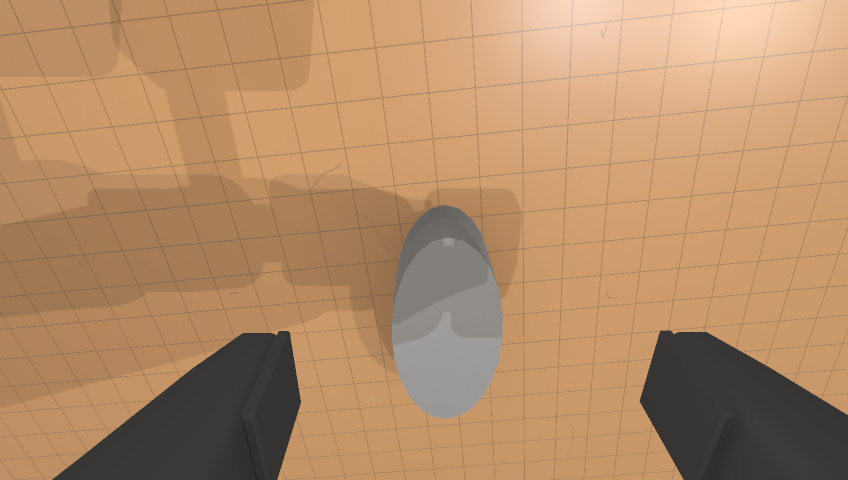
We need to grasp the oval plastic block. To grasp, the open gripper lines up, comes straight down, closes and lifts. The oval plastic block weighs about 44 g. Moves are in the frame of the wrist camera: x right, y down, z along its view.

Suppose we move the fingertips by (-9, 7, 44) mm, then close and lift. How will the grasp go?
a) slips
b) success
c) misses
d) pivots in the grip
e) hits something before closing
c
